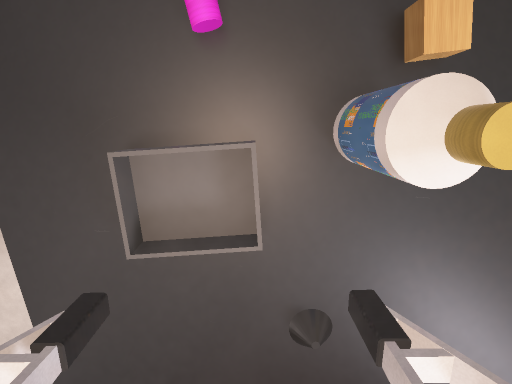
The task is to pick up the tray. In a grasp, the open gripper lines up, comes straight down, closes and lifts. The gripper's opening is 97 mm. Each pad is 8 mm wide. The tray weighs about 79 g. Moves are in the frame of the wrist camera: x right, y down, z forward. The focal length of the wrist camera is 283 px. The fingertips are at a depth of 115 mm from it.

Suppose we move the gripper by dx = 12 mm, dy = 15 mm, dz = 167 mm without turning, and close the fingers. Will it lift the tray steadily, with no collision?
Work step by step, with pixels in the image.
Open fingertips: (207, 252) and (305, 251)
Their height above the table: 10 mm
Way in: clear.
Between the pads: nothing. They close 5 mm to the side of it.
Answer: No.
